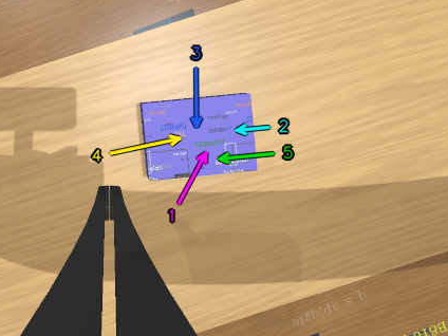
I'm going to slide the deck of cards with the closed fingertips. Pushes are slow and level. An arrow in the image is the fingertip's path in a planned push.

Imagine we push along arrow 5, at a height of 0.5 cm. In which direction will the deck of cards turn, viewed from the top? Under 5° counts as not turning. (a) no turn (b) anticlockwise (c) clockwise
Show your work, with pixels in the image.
The push goes from (273, 153) to (219, 158).
In the image, it goes mostly left.
The center of mass is at (196, 135).
The push's line passes below the center of mass.
Pushing left, below the center of mass, turns it clockwise.
Answer: c
